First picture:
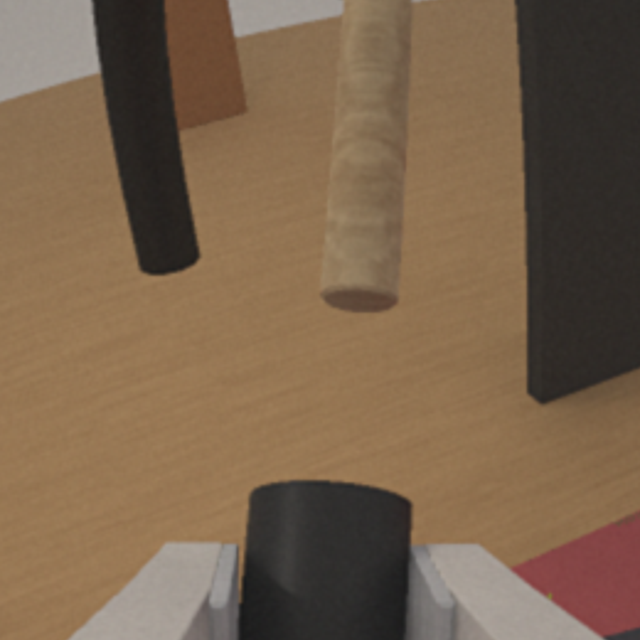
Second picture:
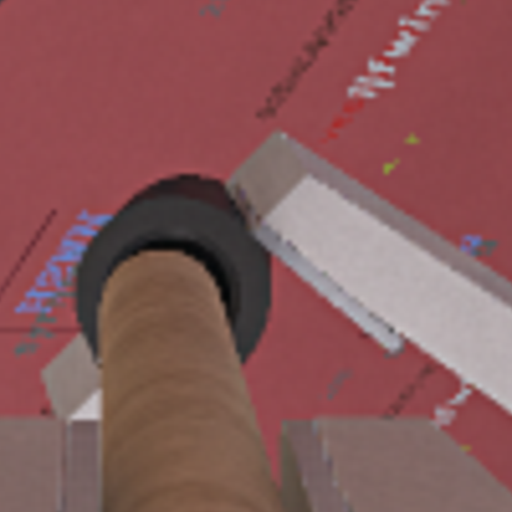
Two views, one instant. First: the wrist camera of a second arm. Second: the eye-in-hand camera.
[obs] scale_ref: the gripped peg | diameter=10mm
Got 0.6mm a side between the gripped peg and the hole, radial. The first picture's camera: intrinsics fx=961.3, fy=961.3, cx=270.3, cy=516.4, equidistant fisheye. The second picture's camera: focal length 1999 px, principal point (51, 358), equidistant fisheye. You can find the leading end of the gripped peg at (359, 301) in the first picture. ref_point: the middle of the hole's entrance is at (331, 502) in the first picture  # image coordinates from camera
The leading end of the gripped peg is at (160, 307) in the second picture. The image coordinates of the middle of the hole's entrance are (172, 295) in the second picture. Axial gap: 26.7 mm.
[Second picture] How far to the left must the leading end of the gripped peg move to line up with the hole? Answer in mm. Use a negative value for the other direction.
+0.4
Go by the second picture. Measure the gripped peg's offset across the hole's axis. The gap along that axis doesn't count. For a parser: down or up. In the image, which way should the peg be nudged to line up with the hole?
down
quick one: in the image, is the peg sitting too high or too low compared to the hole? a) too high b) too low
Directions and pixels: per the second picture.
a
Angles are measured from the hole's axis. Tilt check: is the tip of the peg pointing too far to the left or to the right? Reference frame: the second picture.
left
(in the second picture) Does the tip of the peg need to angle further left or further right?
Further right
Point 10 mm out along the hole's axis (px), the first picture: (336, 421)
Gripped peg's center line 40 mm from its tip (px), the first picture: (375, 42)
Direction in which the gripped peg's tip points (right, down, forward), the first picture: [-0.09, 0.99, -0.11]
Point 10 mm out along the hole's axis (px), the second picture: (166, 308)
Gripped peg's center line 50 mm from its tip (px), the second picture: (184, 471)
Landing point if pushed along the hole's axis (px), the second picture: (176, 273)
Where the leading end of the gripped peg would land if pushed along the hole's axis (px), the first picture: (346, 505)
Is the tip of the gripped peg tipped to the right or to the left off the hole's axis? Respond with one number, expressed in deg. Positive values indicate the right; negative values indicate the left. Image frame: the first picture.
-1
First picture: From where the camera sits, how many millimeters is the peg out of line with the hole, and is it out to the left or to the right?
1.8 mm, to the right
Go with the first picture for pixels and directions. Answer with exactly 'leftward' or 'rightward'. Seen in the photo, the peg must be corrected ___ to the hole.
leftward
